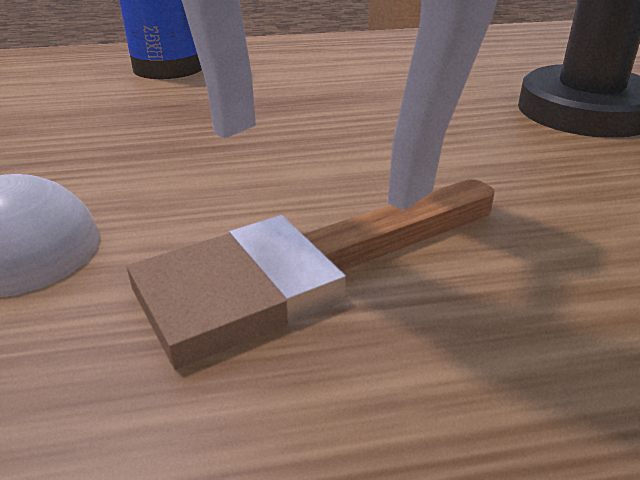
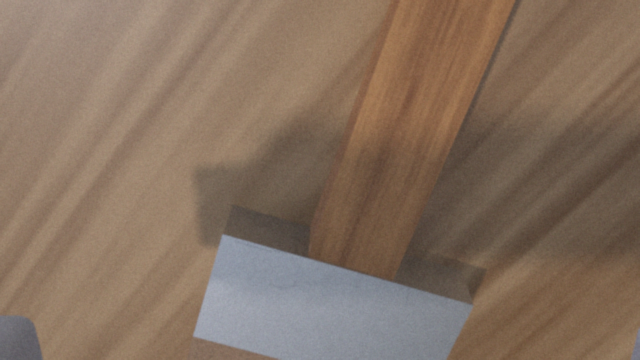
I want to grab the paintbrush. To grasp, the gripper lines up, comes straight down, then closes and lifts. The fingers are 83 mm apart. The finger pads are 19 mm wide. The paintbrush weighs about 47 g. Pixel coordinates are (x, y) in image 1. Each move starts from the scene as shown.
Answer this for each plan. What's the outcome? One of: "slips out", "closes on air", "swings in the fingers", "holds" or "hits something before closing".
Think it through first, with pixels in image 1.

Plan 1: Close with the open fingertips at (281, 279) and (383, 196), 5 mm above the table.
Way in: a finger hits the paintbrush at (297, 274).
Answer: hits something before closing

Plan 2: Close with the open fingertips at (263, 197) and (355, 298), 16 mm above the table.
Way in: clear.
Between the pads: nothing. They close 3 mm short of it.
Answer: closes on air
